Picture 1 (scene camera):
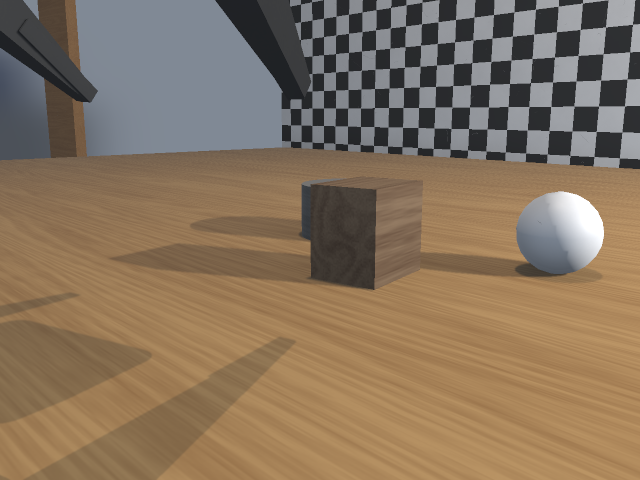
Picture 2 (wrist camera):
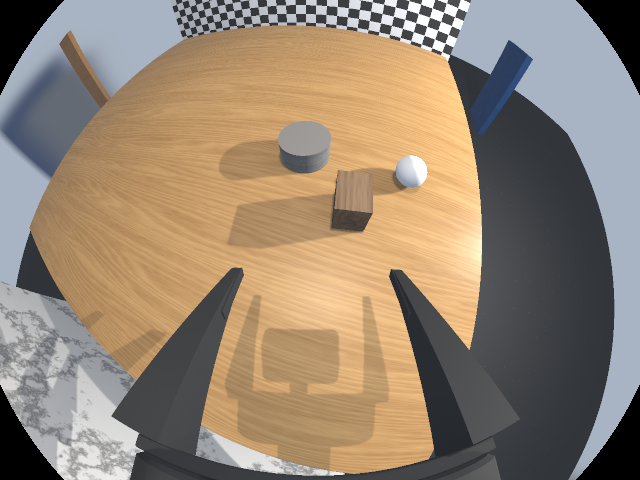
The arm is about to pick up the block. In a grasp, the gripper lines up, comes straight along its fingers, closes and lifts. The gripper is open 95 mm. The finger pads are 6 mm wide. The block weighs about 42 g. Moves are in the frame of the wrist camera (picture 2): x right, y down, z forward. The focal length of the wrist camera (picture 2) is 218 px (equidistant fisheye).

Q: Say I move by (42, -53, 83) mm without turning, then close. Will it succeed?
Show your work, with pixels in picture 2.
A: Open fingertips: (312, 207) and (402, 210)
Their height above the table: 24 mm
Way in: clear.
The fingers overlap it by 23 mm from their tips.
Width at the pads: 35 mm
Once gripped, the pads press on it head-on.
Weight: about 42 g
Center of mass: (351, 202)
The pads can hold that.
Answer: Yes.

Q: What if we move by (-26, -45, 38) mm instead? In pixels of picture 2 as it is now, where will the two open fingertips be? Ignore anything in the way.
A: (230, 210) and (343, 210)

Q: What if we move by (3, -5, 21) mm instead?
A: (256, 260) and (384, 261)

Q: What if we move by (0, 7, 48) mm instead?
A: (262, 271) and (372, 272)

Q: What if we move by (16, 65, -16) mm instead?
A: (266, 373) and (411, 369)
